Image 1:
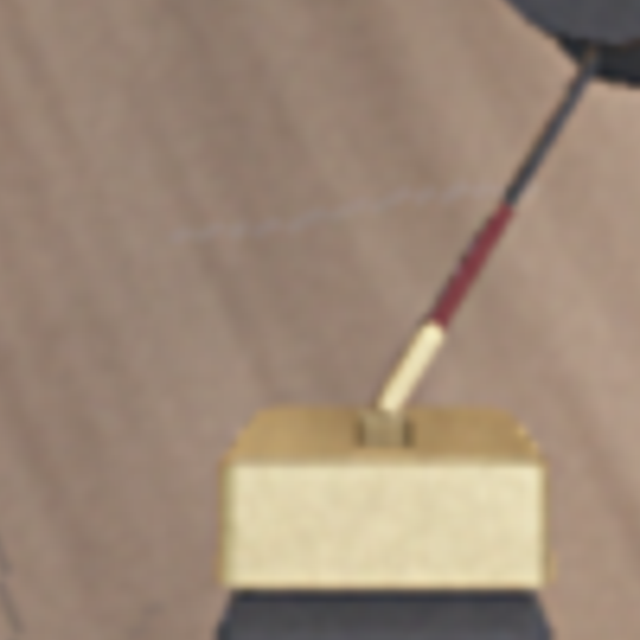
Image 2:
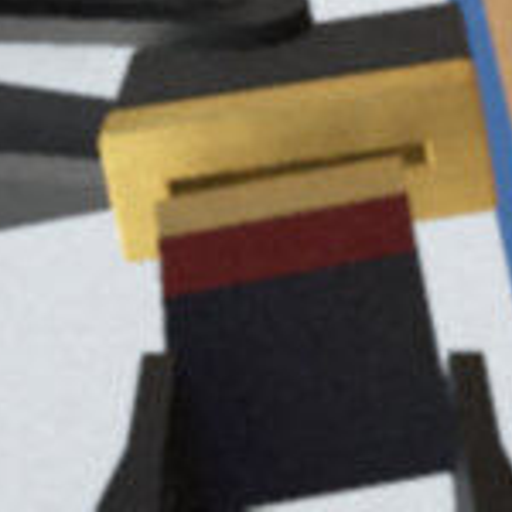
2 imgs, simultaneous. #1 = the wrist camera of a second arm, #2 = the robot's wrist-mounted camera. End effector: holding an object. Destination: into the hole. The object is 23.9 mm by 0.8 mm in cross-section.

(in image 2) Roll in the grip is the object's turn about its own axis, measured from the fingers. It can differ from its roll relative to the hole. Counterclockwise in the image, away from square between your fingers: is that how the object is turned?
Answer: Yes
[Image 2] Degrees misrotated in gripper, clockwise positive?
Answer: -7.7°
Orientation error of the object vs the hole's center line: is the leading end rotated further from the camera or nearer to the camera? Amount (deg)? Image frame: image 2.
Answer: Nearer, 30.7°
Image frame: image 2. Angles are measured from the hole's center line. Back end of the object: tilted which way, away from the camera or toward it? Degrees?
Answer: Away from the camera, 30.7°
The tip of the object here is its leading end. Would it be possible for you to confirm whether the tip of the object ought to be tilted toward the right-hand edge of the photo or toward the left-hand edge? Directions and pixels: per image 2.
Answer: It ought to be tilted toward the right-hand edge.
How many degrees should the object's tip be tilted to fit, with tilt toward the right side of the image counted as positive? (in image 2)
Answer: 10.5°
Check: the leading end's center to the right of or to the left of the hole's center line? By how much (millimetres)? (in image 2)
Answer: Left, 2 mm
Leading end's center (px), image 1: (382, 409)
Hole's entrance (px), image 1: (383, 429)
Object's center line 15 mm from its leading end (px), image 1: (549, 132)
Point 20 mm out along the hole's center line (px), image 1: (383, 0)
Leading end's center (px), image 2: (278, 179)
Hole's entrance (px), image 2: (298, 173)
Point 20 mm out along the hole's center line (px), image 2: (291, 278)
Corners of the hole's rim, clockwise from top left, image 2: (168, 182), (426, 144), (429, 164), (171, 202)
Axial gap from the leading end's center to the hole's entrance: 1 mm
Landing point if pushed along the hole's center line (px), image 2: (278, 175)
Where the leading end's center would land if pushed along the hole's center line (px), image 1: (382, 431)
